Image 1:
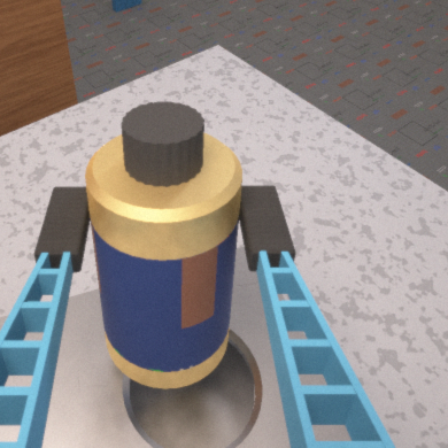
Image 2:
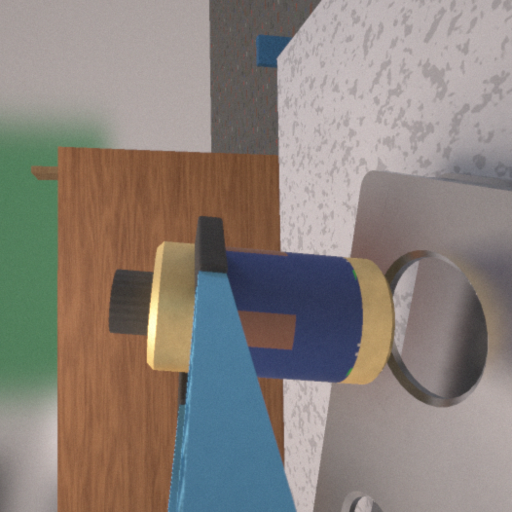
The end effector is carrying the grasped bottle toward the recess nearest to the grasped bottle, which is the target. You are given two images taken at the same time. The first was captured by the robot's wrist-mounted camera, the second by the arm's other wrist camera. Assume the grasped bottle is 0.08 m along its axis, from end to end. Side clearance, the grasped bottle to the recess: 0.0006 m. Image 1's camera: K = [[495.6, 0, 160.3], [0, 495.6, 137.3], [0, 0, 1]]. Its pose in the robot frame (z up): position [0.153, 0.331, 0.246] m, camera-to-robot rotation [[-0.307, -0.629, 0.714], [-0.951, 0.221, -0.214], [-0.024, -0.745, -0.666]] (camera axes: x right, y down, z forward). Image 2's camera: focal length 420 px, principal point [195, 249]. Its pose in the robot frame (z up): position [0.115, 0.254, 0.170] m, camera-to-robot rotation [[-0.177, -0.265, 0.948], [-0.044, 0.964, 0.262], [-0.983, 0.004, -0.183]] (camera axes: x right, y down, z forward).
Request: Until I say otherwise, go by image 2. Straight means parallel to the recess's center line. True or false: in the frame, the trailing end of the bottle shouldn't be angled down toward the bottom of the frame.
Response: False
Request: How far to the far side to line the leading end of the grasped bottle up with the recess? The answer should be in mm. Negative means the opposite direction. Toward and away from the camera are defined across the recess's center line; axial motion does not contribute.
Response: -14
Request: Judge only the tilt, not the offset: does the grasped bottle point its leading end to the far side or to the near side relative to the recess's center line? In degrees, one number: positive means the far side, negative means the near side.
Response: -6
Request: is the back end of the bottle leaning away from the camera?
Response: yes
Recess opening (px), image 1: [191, 381]
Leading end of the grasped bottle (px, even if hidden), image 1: [166, 333]
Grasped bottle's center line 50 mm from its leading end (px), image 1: [164, 217]
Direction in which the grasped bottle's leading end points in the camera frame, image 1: [0.02, 0.84, 0.54]
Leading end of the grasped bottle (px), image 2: [365, 320]
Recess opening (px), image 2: [422, 326]
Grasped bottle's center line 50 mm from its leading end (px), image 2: [210, 308]
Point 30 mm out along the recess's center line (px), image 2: [327, 330]
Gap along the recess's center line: 9 mm
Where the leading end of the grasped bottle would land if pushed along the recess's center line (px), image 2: [391, 319]
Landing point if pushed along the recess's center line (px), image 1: [167, 346]
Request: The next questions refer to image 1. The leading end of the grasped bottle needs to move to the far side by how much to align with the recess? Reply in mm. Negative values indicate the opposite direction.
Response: -11
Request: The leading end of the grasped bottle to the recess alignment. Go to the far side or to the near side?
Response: Near side
